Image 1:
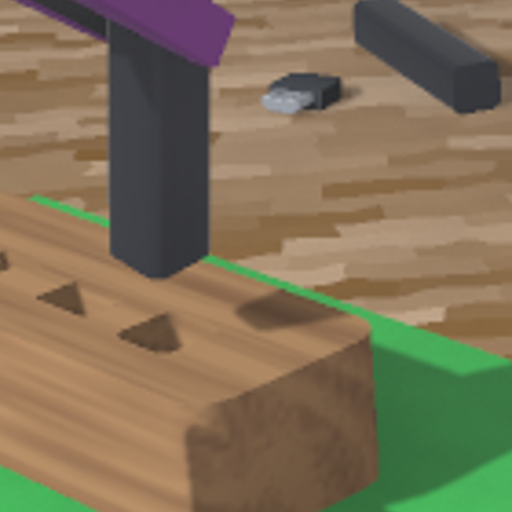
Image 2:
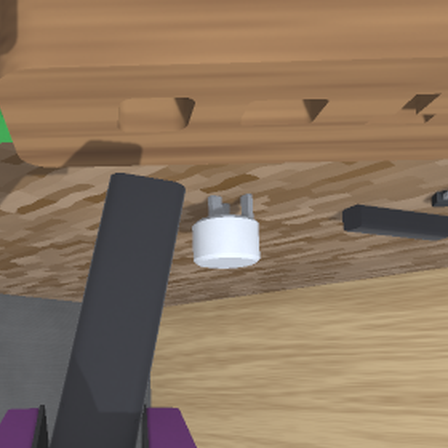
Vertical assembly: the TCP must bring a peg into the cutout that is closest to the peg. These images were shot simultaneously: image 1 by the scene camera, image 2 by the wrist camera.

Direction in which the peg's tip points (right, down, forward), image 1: [-0.04, 0.89, 0.45]
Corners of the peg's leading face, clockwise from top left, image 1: [102, 250], [161, 219], [216, 251], [157, 284]
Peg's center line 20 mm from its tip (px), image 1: [159, 169]
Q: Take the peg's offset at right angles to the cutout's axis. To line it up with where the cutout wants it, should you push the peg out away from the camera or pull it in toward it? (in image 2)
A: Push out
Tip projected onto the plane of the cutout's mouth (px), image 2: [144, 111]
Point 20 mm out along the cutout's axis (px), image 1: [160, 243]
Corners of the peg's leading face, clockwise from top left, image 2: [109, 170], [187, 183], [179, 214], [111, 202]
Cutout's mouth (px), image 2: [154, 115]
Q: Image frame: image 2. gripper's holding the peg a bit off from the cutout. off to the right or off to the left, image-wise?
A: to the left
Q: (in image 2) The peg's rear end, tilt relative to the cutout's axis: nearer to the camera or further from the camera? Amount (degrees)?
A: 7° nearer
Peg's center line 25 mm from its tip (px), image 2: [124, 299]
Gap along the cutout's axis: 19.7 mm
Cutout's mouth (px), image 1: [167, 332]
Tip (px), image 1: [159, 251]
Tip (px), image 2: [146, 193]
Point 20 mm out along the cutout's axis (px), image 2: [157, 198]
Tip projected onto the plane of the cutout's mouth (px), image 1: [166, 339]
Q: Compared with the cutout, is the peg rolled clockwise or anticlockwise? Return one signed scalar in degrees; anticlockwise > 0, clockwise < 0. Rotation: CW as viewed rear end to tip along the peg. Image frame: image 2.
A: 3
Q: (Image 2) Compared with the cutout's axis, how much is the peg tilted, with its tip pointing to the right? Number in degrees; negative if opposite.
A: 12
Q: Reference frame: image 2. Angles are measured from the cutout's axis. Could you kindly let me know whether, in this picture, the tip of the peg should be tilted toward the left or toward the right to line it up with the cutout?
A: The tip should be tilted toward the left.
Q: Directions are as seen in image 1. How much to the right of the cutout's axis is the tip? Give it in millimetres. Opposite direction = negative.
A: -0.4
